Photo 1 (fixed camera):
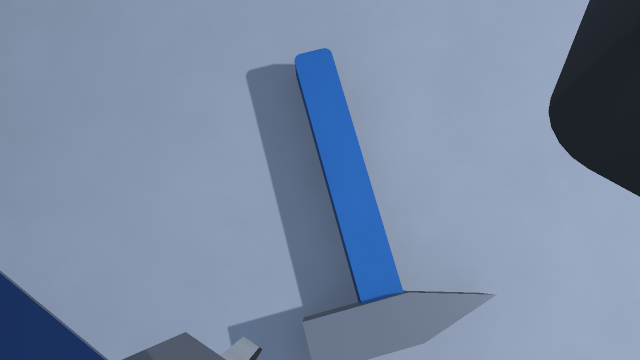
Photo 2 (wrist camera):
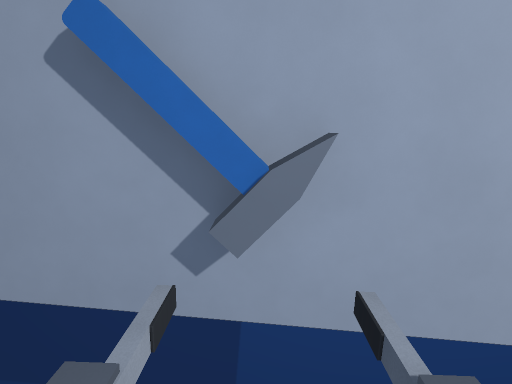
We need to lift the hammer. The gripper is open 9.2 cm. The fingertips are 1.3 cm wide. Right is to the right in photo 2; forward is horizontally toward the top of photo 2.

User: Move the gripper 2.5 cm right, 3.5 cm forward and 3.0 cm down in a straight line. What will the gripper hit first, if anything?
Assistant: Nothing
